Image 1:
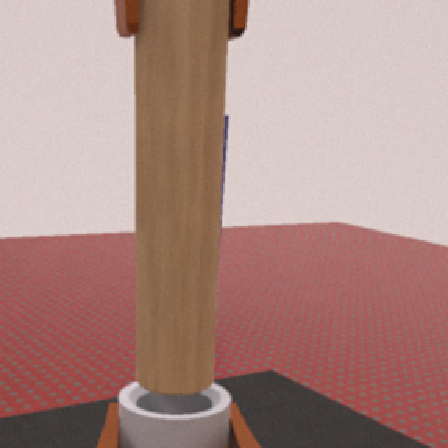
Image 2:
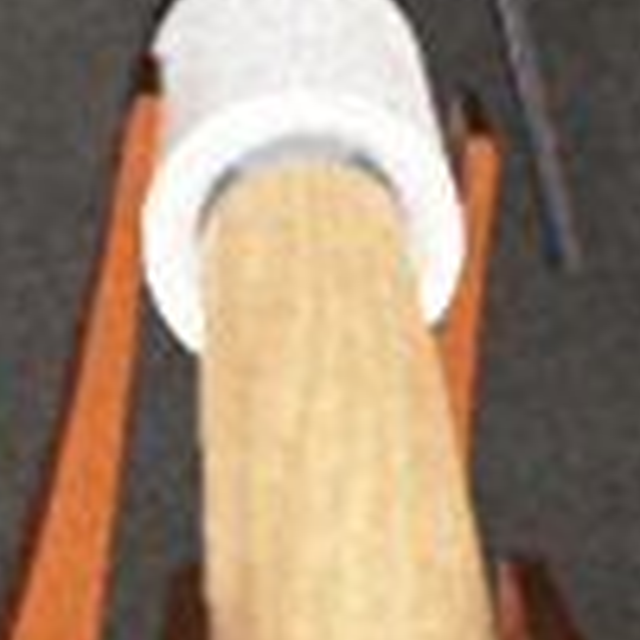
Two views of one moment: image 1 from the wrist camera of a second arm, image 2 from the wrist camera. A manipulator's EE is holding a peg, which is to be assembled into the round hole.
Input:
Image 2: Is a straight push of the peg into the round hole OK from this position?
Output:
Yes. It's lined up and straight, so guide it straight in.
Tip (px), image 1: (174, 382)
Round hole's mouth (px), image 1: (174, 396)
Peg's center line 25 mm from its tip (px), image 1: (177, 267)
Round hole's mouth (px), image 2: (303, 243)
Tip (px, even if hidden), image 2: (305, 260)
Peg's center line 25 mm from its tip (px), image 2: (320, 388)
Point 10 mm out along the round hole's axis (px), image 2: (309, 291)
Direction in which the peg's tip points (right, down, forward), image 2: [-0.06, -0.47, 0.88]
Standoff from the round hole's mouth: 3.3 mm
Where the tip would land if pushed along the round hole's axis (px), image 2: (303, 244)
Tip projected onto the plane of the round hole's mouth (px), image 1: (174, 396)
